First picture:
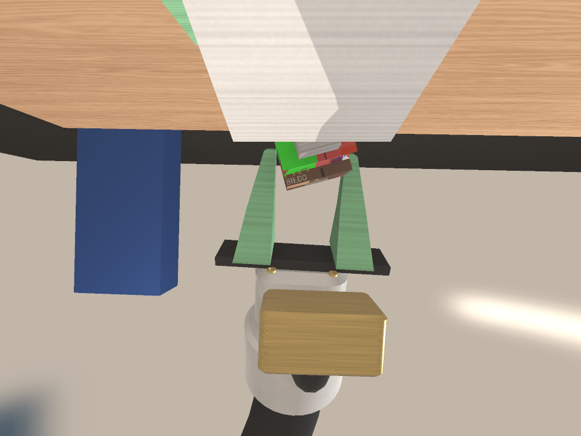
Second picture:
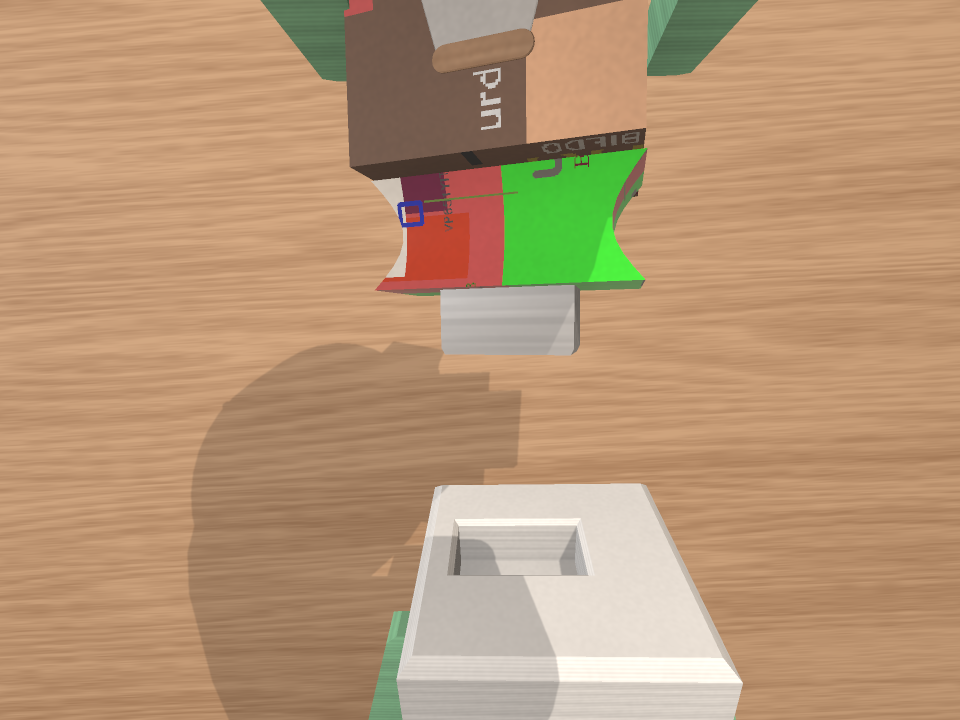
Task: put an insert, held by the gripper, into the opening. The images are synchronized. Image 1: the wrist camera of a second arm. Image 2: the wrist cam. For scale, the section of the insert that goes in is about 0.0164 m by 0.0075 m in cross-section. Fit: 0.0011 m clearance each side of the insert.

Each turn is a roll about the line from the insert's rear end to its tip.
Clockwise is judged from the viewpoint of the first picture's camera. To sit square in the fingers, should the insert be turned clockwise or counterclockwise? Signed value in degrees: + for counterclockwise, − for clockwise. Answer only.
-18
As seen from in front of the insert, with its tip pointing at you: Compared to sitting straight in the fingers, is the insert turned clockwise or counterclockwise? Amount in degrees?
counterclockwise, 18°
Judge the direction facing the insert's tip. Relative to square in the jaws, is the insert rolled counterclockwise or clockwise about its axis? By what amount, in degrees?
counterclockwise, 18°
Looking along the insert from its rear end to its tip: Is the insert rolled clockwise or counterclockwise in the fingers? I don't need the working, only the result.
clockwise
